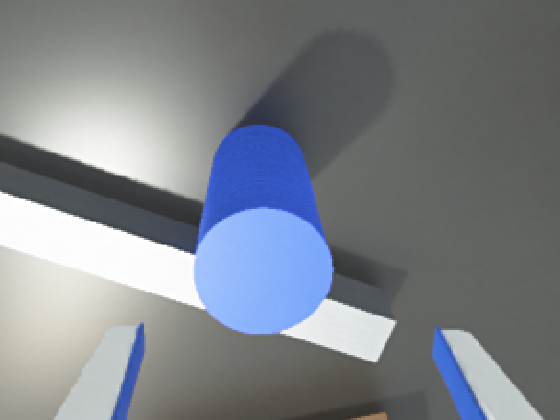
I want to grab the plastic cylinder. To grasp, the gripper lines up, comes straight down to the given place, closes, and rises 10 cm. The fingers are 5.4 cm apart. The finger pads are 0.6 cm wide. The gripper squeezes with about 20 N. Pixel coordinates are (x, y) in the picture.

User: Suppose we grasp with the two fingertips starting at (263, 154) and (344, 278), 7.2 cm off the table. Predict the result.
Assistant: It slips out as the fingers close.
